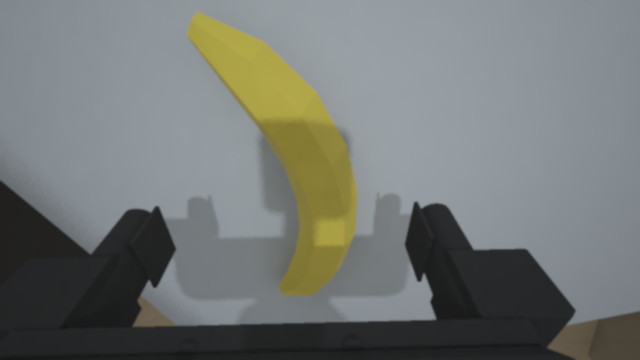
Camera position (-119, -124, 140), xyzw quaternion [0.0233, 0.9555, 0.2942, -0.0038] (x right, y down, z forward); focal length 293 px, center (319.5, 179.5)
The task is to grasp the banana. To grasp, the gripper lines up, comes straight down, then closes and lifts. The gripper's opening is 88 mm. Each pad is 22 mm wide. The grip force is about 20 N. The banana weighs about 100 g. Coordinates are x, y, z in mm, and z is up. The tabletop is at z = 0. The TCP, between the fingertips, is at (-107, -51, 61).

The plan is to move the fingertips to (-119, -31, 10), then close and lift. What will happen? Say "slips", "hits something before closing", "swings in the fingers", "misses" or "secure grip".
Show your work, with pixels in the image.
Open fingertips: (241, 188) and (402, 185)
Their height above the table: 10 mm
Way in: clear.
The fingers overlap it by 19 mm from their tips.
Width at the pads: 36 mm
Once gripped, the pads press on it about 5° from head-on.
Weight: about 100 g
Center of mass: (308, 197), 10 mm horizontally from the middle of where it's gripped
The pads can hold that.
Answer: secure grip

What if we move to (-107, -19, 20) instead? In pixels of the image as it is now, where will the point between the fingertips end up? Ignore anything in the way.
(300, 217)

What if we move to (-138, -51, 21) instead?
(360, 165)
